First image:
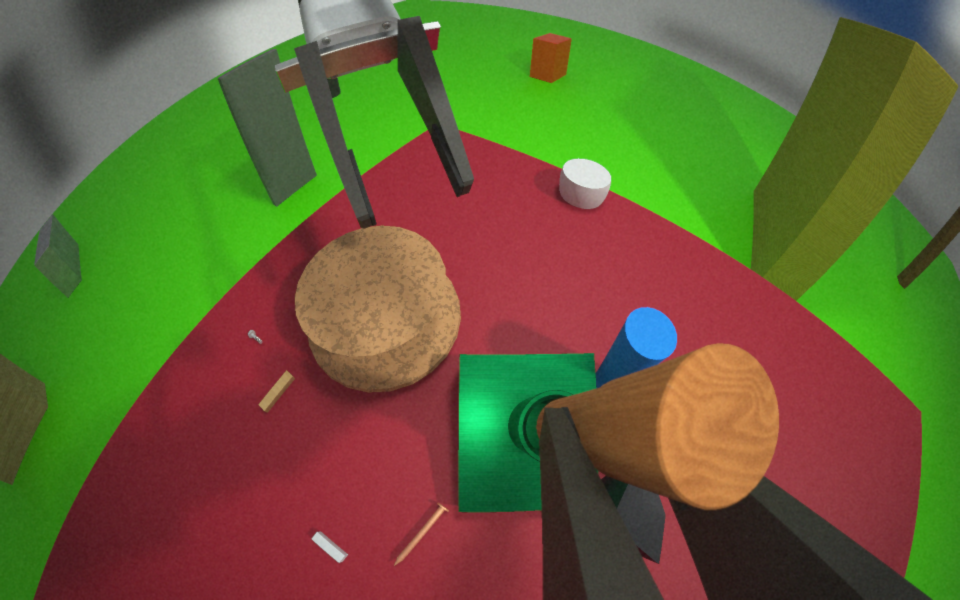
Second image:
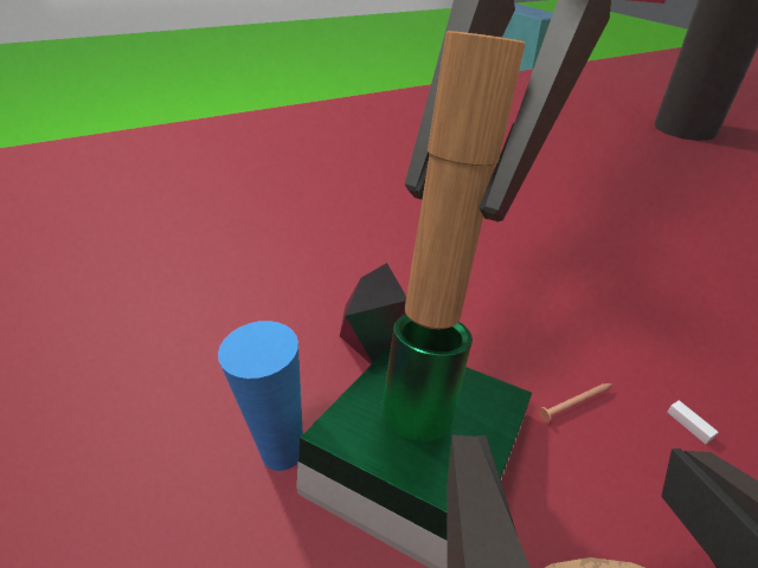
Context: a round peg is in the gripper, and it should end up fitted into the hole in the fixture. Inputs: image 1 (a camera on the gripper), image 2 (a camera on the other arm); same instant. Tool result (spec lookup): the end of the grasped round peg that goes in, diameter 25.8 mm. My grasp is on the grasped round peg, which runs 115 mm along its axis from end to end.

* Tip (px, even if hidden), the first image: (563, 425)
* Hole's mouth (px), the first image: (555, 427)
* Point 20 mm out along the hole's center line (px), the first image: (565, 428)
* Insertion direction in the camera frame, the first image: [-0.01, 0.33, 0.94]
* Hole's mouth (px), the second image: (433, 331)
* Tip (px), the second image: (431, 316)
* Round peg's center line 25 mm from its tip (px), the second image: (441, 267)
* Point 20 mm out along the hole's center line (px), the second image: (440, 293)
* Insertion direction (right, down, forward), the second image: [-0.13, 0.88, 0.46]
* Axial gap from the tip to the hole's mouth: 0.79 cm
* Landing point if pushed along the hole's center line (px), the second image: (429, 330)
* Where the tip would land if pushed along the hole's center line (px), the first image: (559, 425)
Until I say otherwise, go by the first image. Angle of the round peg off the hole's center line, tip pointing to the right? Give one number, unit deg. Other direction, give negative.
0.0
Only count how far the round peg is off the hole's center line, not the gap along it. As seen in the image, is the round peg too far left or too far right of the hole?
Too far right
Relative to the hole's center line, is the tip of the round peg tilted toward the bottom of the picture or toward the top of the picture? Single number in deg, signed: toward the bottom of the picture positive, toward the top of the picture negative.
0.0
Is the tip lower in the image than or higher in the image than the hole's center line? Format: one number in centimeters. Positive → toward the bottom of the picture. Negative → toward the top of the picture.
-0.07
